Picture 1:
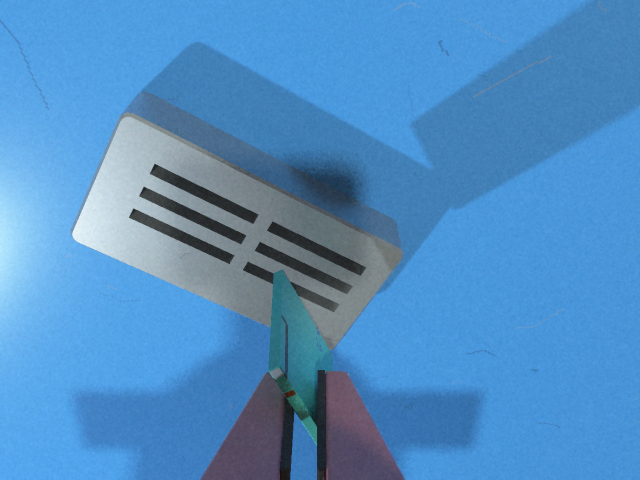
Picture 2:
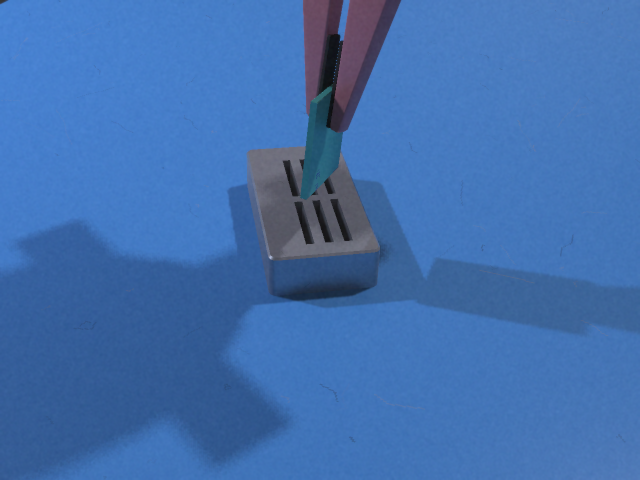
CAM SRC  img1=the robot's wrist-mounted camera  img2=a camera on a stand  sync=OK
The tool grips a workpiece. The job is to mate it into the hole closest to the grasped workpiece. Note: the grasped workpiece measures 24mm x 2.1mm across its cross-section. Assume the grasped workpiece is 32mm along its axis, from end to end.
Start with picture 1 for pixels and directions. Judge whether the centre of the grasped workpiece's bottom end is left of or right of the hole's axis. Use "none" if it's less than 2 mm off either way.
none

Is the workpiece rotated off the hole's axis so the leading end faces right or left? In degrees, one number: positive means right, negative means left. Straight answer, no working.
-2

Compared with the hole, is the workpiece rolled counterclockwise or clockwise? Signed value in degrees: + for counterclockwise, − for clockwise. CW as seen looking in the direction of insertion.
-35

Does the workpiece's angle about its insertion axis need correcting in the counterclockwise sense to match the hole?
Yes.

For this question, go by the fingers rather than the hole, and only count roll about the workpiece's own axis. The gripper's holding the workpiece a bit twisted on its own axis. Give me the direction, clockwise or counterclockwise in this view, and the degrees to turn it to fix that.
Clockwise, 25°

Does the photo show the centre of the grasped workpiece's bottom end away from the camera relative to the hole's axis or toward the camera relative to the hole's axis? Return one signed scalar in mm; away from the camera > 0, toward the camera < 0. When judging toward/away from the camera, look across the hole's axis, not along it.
1.8

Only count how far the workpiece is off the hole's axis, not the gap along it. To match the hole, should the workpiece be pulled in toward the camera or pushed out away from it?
Pulled in

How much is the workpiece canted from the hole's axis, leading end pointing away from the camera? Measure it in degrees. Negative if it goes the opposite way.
4

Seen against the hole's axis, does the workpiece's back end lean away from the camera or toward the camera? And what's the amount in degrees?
toward, 4°
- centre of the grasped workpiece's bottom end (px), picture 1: (303, 314)
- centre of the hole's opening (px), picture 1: (304, 268)
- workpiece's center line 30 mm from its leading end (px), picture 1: (306, 411)
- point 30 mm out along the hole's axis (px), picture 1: (301, 355)
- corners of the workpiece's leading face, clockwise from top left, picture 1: (273, 272), (282, 268), (331, 353), (323, 357)
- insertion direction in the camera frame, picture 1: [0.00, -0.51, 0.86]
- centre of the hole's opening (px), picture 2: (322, 220)
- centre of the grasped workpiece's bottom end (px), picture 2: (319, 182)
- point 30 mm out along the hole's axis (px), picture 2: (325, 138)
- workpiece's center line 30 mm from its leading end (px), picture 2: (330, 94)
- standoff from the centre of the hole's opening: 15.1 mm
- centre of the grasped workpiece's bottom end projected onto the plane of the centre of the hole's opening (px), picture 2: (318, 222)
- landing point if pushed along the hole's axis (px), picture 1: (305, 275)

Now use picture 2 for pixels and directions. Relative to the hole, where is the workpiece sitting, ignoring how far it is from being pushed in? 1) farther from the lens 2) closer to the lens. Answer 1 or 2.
2

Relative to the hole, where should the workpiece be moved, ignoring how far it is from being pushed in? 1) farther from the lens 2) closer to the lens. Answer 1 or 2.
1

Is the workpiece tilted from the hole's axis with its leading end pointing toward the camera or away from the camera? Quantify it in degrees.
toward, 1°

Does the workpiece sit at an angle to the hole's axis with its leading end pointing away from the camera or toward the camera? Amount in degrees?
toward, 1°
